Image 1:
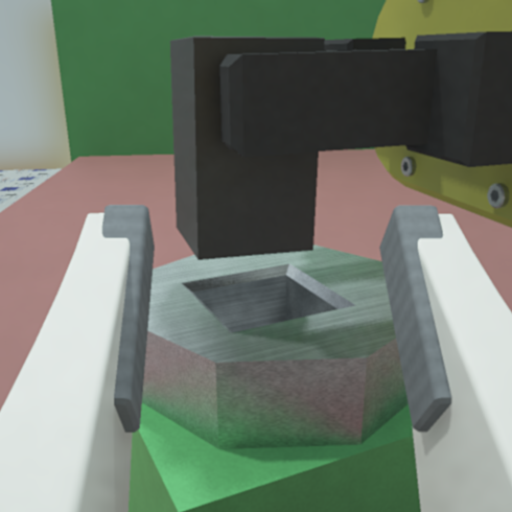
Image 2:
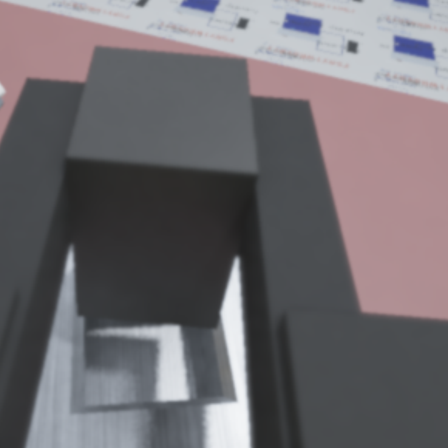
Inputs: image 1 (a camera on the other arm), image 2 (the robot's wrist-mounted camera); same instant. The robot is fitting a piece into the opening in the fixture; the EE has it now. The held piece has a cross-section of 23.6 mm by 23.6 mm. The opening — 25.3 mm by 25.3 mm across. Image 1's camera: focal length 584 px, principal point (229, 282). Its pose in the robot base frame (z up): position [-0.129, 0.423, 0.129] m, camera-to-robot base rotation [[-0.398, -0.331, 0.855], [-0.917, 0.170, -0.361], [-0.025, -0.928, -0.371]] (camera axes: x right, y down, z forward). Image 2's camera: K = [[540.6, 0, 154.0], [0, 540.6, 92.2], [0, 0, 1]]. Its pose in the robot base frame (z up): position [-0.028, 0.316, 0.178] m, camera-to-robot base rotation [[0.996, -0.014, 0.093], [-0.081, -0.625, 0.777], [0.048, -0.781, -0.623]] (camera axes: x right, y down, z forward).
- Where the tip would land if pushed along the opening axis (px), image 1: (241, 297)
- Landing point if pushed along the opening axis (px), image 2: (148, 301)
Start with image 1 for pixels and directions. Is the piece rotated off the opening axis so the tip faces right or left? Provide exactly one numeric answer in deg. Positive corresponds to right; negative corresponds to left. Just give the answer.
-1
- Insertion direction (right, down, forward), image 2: [-0.05, 0.78, 0.62]
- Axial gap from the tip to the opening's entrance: 13.6 mm
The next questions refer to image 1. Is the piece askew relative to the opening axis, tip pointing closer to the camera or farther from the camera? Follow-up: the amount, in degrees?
Closer, 1°
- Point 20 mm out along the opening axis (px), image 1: (263, 207)
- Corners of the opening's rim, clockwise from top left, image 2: (84, 272), (203, 266), (225, 391), (81, 401)
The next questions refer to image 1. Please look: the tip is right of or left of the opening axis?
Left
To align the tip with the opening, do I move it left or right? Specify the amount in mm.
Right, 5.0 mm
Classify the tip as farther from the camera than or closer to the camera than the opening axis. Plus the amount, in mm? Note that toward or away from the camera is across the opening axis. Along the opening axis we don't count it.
Closer, 1.9 mm
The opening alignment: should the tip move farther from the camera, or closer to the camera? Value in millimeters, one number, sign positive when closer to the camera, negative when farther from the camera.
-1.9
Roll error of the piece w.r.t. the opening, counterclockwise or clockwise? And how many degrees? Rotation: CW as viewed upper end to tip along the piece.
Clockwise, 9°
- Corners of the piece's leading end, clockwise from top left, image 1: (176, 228), (274, 221), (313, 250), (198, 260)
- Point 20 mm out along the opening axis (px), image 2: (153, 266)
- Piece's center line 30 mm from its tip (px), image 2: (162, 149)
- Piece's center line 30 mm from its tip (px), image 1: (241, 91)
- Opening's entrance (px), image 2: (149, 326)
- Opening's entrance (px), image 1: (263, 293)
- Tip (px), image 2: (151, 261)
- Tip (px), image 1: (240, 238)
